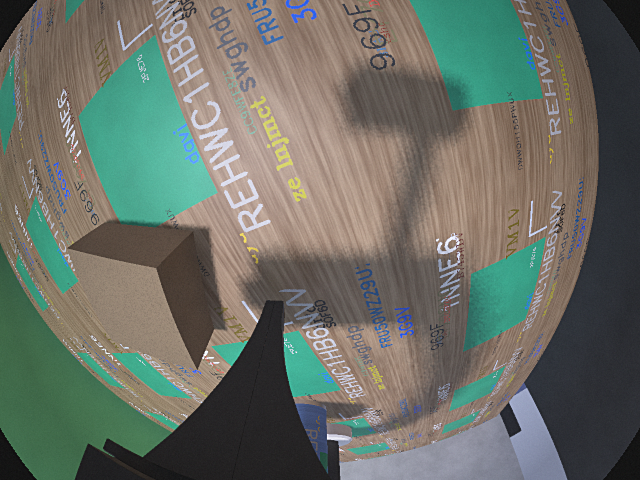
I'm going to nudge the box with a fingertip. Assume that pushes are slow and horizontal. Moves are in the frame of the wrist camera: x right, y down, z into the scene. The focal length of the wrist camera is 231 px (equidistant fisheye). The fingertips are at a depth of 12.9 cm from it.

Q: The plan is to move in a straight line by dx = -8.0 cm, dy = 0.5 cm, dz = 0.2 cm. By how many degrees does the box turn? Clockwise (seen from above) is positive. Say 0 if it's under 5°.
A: 12
